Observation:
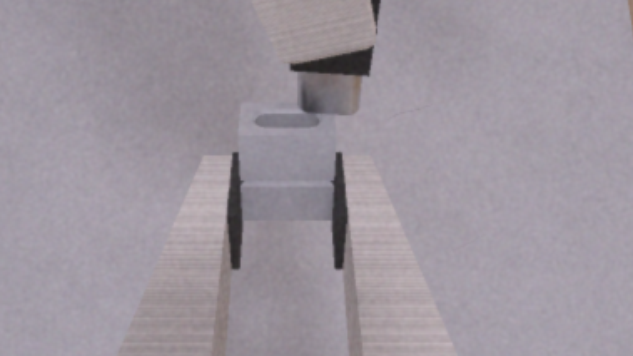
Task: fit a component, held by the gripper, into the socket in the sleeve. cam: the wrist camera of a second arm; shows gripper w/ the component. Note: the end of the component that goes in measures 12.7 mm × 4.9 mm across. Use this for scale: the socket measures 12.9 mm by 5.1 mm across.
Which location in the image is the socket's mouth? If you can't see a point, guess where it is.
(287, 118)
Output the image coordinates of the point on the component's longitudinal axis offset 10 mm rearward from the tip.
(330, 66)
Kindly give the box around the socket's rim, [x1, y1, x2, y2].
[255, 111, 319, 125]
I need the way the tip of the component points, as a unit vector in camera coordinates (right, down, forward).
[0.00, 0.78, 0.63]
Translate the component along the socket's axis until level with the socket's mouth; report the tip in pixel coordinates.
(328, 108)
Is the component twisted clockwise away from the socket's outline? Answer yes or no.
Yes
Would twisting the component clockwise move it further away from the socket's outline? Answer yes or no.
Yes
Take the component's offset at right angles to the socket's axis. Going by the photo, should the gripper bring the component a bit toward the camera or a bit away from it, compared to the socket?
A bit toward the camera, 3.8 mm.
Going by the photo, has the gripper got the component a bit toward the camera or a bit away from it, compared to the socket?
A bit away from the camera, 3.8 mm.
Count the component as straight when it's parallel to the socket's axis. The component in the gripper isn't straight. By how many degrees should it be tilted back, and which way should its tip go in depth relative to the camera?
4°, tip toward the camera
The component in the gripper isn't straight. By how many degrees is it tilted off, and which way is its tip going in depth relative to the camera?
4°, tip away from the camera
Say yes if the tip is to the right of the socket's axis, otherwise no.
yes
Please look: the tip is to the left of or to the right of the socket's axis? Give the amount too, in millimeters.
8.2 mm right
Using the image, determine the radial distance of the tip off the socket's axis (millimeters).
9.0
